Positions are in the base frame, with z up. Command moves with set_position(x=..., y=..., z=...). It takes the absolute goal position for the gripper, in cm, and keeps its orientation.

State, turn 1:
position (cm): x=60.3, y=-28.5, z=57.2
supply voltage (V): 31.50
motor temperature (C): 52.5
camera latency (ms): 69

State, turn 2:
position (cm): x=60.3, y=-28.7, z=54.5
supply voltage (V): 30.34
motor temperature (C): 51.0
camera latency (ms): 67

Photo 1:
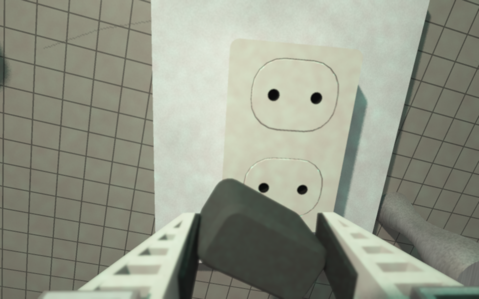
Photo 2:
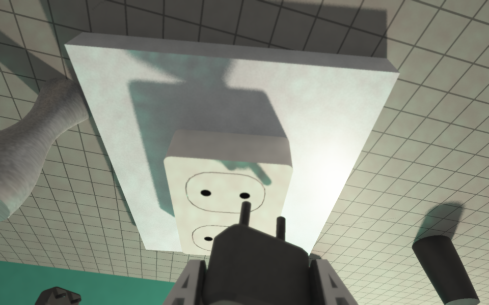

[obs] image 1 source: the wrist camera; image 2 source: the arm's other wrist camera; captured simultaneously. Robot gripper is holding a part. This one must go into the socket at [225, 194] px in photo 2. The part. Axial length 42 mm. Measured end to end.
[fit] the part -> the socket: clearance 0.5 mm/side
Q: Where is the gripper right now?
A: x=60.3, y=-28.7, z=54.5

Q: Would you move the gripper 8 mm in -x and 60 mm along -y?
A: set_position(x=59.5, y=-34.7, z=54.5)

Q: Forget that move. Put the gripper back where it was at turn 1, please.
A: set_position(x=60.3, y=-28.5, z=57.2)

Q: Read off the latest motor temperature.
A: 51.0 C
